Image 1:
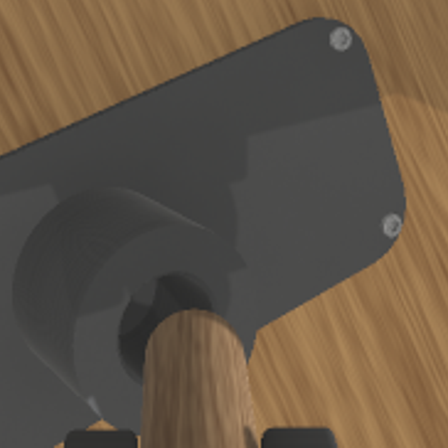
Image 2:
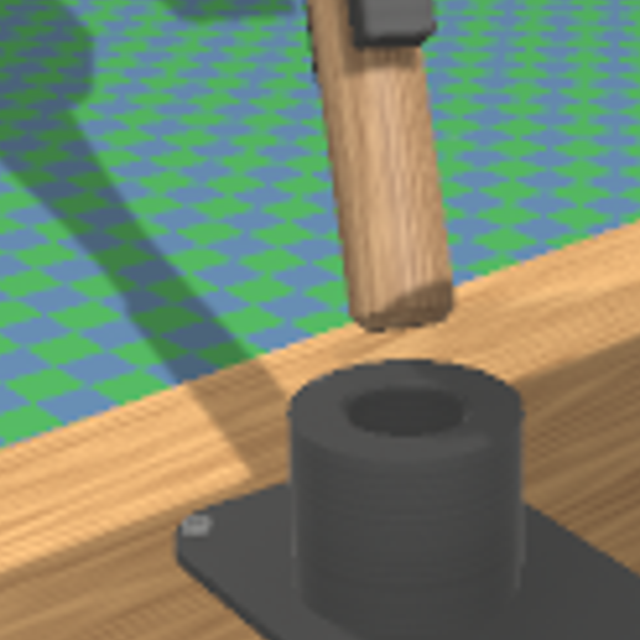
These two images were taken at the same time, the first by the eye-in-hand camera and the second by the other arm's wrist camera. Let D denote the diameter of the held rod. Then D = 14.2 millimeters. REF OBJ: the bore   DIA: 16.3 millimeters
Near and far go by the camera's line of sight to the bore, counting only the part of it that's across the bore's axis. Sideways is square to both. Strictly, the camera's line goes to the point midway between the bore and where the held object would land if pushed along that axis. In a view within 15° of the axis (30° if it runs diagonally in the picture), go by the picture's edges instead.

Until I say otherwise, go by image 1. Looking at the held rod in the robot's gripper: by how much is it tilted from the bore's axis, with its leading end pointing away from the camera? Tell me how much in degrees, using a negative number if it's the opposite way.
22
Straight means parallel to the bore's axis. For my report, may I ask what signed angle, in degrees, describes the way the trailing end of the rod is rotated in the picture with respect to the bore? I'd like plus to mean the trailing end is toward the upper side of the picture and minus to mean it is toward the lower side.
-17°
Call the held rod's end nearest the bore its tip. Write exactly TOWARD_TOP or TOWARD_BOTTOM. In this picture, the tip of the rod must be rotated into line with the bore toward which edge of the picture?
TOWARD_BOTTOM
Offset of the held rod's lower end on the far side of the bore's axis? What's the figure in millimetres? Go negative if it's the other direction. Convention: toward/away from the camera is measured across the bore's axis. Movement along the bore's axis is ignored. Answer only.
-1.5
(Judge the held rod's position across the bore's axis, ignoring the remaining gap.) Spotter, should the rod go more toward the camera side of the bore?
No
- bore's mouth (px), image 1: x=169, y=330
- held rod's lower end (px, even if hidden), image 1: x=194, y=354
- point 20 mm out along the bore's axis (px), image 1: x=235, y=378
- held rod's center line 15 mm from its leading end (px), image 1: x=196, y=398
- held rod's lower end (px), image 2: x=405, y=327
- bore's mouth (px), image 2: x=406, y=407
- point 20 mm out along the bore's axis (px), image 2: x=404, y=267
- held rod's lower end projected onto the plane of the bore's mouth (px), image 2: x=406, y=402
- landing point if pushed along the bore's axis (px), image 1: x=160, y=328
